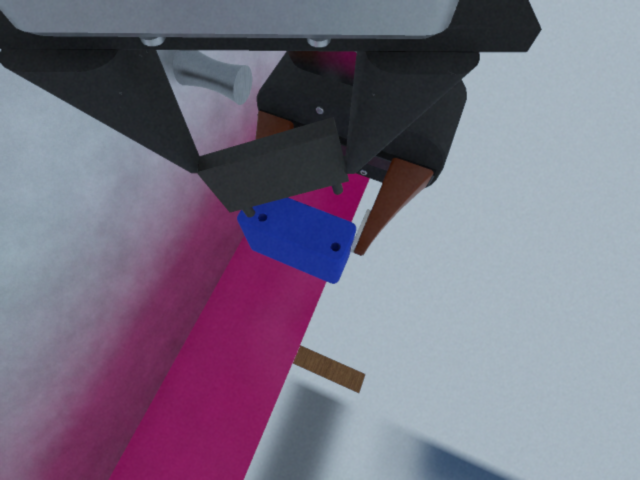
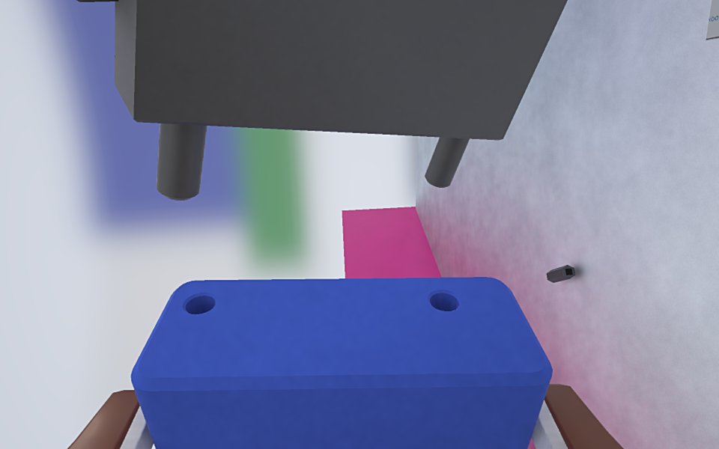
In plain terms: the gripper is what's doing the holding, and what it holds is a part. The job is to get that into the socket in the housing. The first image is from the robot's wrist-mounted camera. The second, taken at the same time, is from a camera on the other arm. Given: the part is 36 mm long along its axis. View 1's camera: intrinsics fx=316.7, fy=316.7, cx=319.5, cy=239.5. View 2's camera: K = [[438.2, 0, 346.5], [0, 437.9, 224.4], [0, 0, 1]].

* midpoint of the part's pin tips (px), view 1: (294, 203)
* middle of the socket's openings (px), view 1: (298, 231)
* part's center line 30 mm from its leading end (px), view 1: (270, 156)
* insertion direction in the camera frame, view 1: [-0.01, 0.41, 0.91]
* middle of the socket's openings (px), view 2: (322, 301)
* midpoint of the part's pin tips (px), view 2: (332, 187)
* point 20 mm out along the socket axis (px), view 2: (318, 196)
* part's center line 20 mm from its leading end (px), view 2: (374, 37)
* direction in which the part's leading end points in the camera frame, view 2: [-0.26, 0.84, 0.48]
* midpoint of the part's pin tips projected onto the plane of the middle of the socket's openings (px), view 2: (335, 312)
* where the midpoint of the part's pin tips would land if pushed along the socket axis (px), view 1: (296, 225)
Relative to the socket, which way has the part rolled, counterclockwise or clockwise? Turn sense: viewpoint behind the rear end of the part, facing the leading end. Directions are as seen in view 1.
counterclockwise
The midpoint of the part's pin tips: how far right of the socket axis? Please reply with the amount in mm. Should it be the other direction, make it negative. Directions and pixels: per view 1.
0
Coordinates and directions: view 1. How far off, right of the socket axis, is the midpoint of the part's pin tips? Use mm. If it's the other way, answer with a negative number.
0
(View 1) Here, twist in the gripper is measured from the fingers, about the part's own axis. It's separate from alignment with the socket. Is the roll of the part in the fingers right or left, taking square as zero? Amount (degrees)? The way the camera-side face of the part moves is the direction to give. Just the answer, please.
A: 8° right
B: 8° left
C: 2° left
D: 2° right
A
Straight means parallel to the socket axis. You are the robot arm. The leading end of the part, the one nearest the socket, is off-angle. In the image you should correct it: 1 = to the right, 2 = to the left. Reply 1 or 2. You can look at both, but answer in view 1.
2
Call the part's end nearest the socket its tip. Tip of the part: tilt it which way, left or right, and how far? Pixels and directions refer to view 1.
13° to the left
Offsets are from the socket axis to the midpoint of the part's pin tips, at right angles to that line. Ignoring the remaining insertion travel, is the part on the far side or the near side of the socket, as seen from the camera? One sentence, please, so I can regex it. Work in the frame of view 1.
It is on the far side.
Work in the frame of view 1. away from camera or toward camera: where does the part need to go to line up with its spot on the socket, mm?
toward camera, 4 mm
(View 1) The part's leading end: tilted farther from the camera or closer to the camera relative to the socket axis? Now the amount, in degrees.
closer, 8°
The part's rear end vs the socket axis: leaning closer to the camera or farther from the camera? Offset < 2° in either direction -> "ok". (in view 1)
farther
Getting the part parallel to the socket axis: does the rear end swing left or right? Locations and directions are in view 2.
left
